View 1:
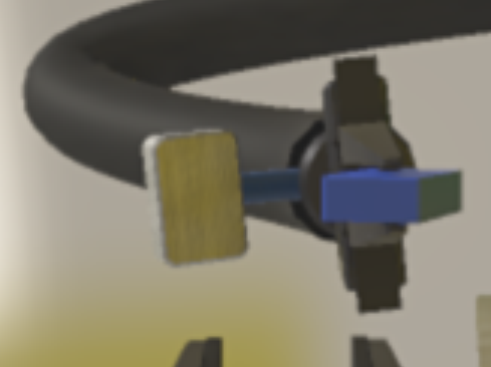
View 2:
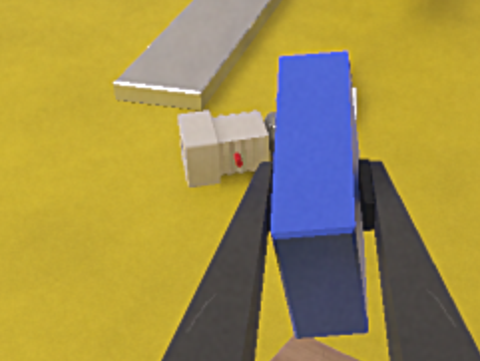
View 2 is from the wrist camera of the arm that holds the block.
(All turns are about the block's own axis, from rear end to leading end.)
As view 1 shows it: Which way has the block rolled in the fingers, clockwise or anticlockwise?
clockwise

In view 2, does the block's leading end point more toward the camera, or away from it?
away
